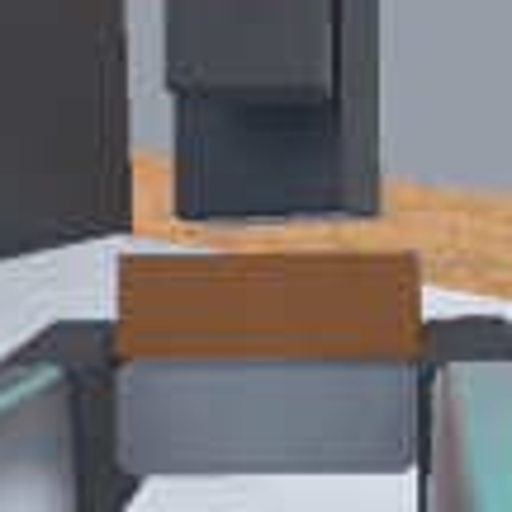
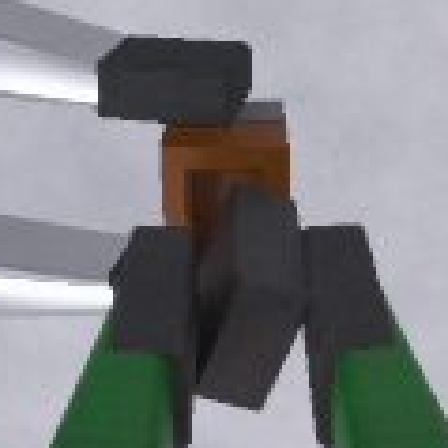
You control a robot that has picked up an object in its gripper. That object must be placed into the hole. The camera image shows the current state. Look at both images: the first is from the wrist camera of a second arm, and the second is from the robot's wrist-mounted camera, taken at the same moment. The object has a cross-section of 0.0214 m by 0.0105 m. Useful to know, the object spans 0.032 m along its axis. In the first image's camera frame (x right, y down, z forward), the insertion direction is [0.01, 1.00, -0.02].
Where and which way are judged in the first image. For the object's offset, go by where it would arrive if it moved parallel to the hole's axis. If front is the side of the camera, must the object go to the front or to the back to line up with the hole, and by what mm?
To the front, 2.7 mm.

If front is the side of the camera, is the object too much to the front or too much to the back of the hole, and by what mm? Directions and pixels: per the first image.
Too much to the back, 2.7 mm.

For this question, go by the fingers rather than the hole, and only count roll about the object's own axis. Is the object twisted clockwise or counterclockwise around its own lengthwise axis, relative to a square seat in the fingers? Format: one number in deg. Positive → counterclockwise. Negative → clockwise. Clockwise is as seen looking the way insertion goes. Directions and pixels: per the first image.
-20

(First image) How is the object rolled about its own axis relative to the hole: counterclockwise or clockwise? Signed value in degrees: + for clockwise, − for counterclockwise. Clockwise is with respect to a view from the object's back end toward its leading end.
20
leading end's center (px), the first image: (278, 220)
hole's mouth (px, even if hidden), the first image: (278, 257)
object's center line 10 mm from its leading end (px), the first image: (277, 135)
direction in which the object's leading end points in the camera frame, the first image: [0.01, 1.00, -0.05]
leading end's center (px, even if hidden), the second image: (242, 242)
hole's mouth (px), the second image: (226, 232)
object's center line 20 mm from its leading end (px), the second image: (247, 306)
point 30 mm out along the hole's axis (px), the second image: (224, 329)
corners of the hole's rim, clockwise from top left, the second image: (190, 174), (259, 174), (261, 285), (195, 285)
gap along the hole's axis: 4.5 mm
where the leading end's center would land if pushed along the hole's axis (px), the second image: (242, 230)
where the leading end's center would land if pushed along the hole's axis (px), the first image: (278, 258)
